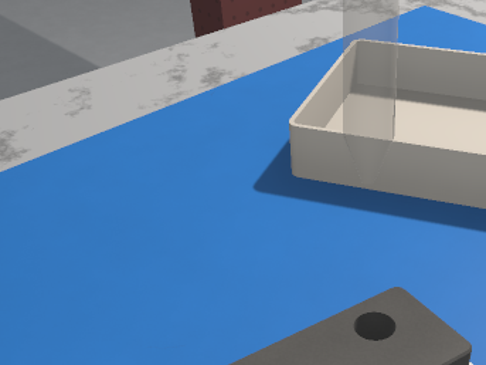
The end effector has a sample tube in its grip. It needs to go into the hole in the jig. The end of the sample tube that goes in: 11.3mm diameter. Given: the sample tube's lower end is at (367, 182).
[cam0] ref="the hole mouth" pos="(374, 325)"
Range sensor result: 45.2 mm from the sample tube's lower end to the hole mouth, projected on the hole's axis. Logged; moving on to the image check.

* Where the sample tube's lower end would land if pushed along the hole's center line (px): (363, 328)
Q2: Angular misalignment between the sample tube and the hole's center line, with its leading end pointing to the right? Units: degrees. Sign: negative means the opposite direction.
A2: +1
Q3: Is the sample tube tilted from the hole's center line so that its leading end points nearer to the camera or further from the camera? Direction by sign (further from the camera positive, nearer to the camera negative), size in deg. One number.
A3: -16
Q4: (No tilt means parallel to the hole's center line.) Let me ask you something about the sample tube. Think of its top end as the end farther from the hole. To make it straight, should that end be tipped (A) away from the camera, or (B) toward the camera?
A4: B
